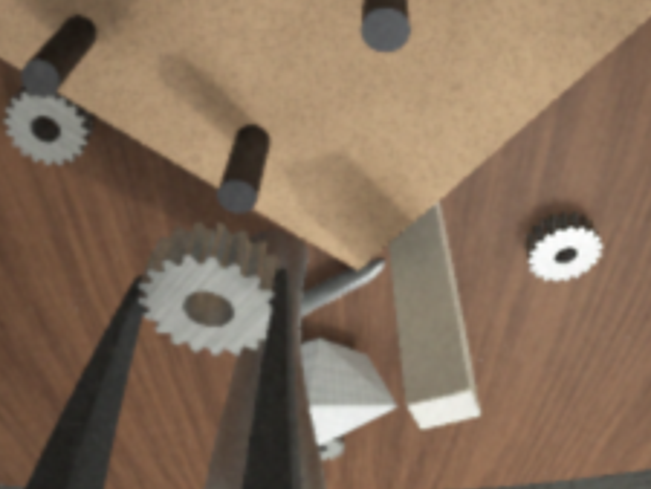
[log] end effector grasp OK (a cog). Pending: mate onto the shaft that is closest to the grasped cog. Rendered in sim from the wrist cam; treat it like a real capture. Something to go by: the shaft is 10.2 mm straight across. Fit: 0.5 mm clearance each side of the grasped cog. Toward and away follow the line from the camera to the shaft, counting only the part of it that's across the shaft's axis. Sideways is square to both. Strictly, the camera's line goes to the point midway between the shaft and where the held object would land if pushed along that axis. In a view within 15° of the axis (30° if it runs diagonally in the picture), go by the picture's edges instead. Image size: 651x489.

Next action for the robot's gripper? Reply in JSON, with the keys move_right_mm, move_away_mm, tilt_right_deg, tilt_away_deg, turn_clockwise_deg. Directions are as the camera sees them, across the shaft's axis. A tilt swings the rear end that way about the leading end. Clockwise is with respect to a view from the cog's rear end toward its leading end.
{"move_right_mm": 0.2, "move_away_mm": 0.0, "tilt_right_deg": 0, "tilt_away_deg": 0, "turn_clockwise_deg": 0}
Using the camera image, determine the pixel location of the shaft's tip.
(237, 197)
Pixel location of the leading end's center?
(216, 275)
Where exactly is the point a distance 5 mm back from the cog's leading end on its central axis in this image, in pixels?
(212, 292)
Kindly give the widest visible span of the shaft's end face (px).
41 px
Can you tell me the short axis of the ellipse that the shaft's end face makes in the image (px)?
32 px
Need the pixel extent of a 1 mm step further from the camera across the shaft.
3.1
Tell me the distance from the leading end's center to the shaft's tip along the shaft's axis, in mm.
27.3 mm
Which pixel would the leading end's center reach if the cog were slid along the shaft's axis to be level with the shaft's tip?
(236, 196)
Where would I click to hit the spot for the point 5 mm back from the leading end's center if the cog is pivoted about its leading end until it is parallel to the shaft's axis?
(212, 292)
